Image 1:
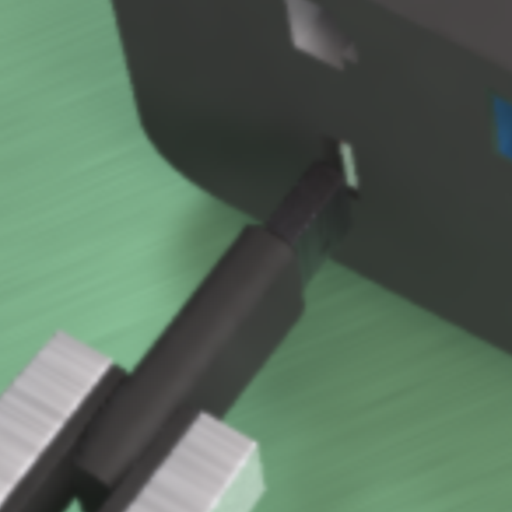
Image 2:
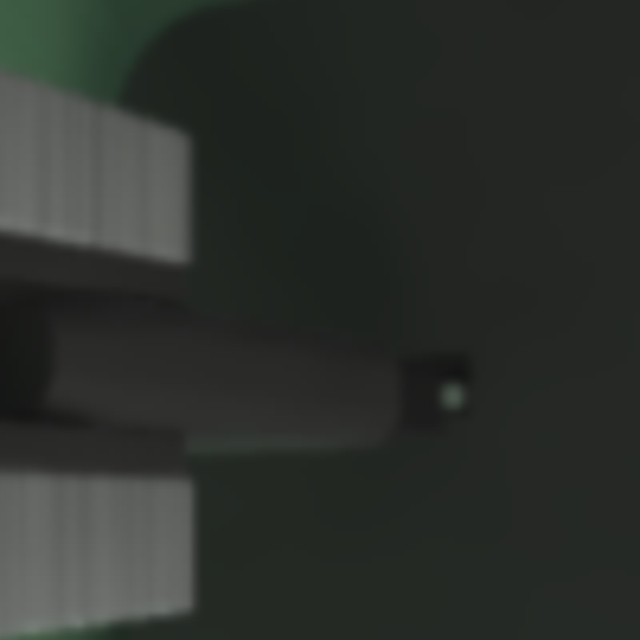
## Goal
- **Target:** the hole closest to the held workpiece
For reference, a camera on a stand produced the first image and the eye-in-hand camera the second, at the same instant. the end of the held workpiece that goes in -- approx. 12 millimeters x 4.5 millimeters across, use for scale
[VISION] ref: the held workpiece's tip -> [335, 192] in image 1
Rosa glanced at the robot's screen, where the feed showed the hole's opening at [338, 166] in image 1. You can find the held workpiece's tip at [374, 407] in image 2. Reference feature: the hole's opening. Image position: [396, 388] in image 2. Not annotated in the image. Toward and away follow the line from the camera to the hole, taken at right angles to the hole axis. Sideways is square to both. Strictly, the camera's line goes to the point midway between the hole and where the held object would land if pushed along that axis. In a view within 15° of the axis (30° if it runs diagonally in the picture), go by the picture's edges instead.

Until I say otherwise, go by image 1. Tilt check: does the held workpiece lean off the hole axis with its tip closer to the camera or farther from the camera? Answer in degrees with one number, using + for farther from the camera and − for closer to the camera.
0

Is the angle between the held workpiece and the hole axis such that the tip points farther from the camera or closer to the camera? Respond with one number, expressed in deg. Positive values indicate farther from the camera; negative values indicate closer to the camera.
0

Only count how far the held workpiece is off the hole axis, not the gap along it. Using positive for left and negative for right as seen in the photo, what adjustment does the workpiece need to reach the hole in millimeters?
+2 mm

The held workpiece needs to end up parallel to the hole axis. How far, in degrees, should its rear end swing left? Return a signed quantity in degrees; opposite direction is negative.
0

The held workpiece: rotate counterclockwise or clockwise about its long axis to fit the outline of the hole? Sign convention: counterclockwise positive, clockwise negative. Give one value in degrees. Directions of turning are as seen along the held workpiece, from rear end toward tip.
2
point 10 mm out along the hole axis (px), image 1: [291, 228]
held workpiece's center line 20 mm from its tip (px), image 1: [238, 317]
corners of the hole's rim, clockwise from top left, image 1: [317, 130], [350, 147], [360, 201], [327, 184]
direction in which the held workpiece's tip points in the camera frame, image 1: [0.53, -0.68, 0.51]
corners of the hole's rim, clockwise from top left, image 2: [324, 364], [468, 349], [471, 414], [326, 426]
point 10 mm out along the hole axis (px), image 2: [328, 380]
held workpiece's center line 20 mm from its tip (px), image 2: [226, 390]
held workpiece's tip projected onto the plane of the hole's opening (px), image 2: [394, 409]
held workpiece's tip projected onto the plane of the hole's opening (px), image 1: [349, 173]

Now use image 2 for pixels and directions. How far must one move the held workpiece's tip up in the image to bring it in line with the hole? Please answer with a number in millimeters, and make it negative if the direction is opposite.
2

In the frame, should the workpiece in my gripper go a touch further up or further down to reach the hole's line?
up
